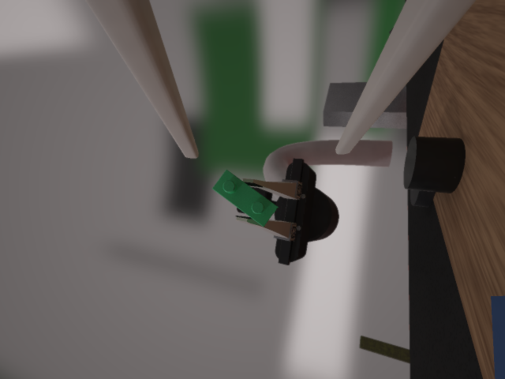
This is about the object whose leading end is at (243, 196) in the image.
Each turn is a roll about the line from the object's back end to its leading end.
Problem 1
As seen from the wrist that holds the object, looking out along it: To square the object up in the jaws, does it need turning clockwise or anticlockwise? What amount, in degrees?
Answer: clockwise, 27.6°

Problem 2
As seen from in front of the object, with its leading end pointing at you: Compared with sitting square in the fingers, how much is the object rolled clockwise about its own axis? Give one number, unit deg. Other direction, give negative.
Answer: 27.6

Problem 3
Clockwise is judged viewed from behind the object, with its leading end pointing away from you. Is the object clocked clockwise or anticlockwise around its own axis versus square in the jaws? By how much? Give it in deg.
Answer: anticlockwise, 27.6°
